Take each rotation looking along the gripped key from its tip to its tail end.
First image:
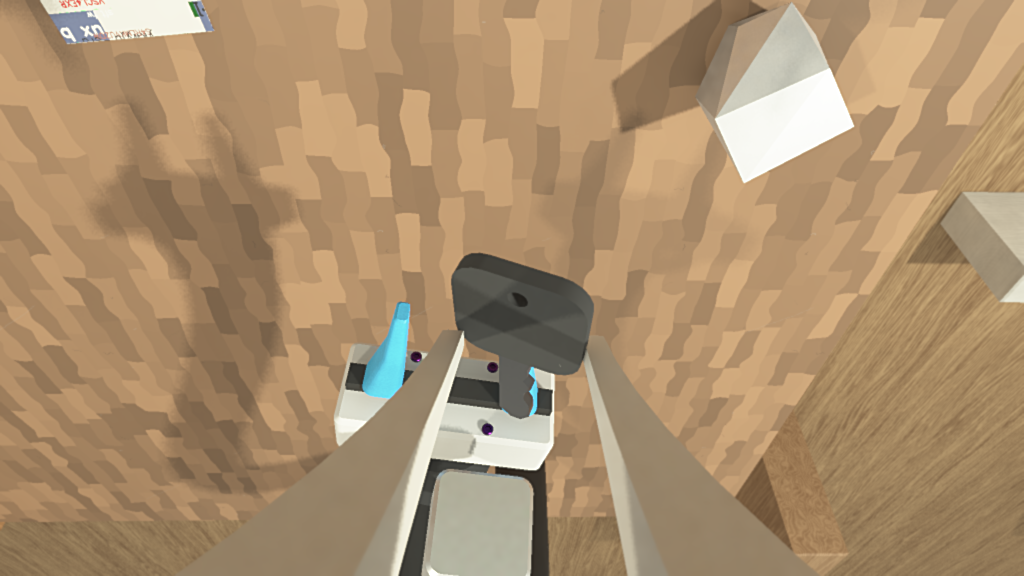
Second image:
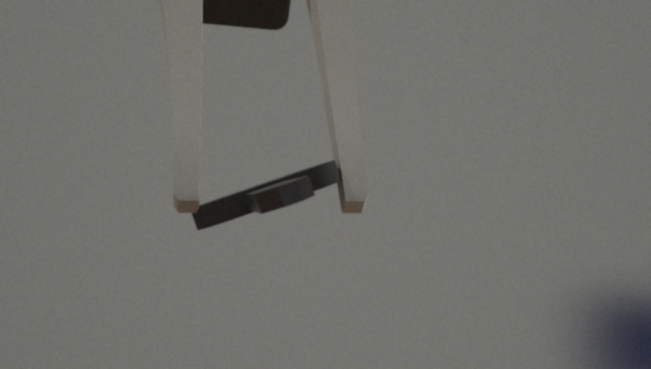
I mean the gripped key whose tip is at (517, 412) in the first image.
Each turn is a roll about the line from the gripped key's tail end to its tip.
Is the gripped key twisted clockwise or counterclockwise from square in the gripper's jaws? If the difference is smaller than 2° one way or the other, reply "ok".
Counterclockwise
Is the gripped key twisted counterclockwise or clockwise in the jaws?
Counterclockwise
